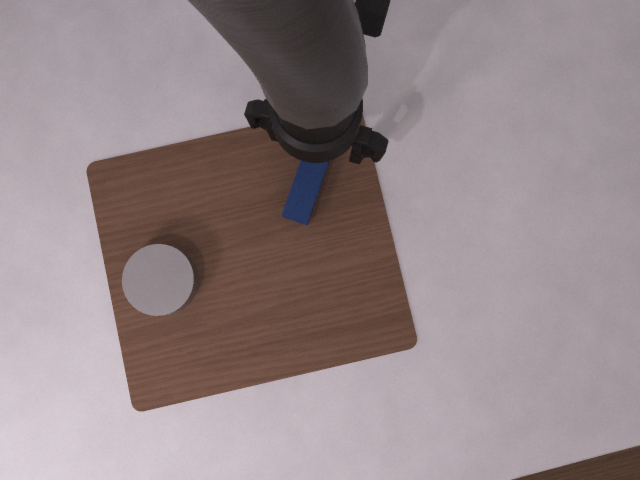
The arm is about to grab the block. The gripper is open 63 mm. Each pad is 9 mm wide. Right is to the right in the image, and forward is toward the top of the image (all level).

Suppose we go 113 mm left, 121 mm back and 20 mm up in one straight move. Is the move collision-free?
No.
